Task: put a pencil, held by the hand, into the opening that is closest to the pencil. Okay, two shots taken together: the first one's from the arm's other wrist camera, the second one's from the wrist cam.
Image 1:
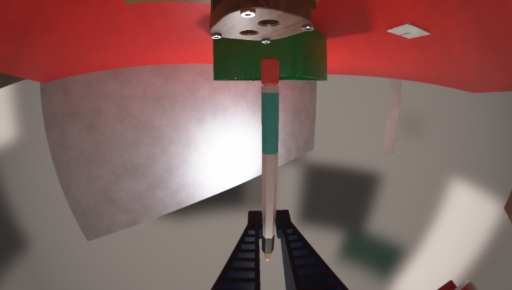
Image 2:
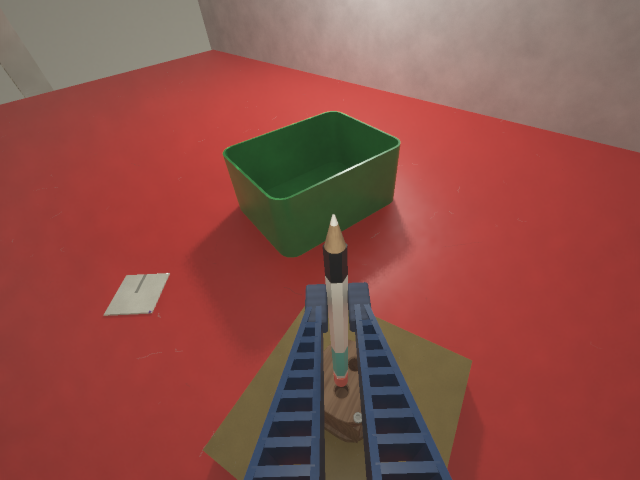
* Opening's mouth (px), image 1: (269, 23)
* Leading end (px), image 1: (269, 58)
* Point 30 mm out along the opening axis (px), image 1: (270, 95)
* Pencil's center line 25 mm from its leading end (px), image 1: (270, 120)
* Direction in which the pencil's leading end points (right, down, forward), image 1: [-0.02, -0.95, -0.30]
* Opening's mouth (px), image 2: (341, 390)
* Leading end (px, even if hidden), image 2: (341, 380)
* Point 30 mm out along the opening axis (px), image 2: (340, 368)
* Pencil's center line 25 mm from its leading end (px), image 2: (340, 359)
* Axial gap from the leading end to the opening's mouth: 14.9 mm
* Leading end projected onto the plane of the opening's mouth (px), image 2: (341, 390)
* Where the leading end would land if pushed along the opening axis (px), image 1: (269, 23)
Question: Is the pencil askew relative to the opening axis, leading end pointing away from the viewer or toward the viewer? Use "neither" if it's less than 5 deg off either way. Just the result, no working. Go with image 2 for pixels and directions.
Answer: neither
